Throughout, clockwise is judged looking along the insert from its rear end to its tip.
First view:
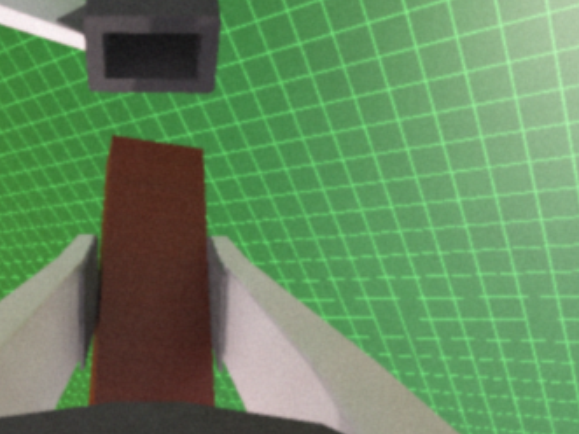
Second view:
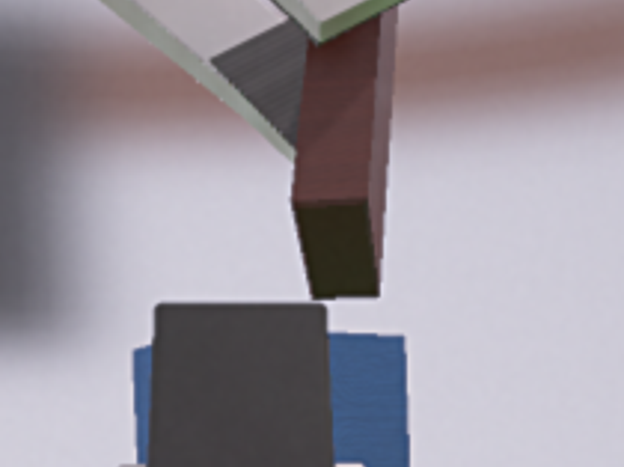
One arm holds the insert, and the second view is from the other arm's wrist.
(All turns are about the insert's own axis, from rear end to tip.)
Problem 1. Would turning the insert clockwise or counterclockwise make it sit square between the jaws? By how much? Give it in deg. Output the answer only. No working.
11° counterclockwise

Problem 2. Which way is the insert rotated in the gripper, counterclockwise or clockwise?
Clockwise
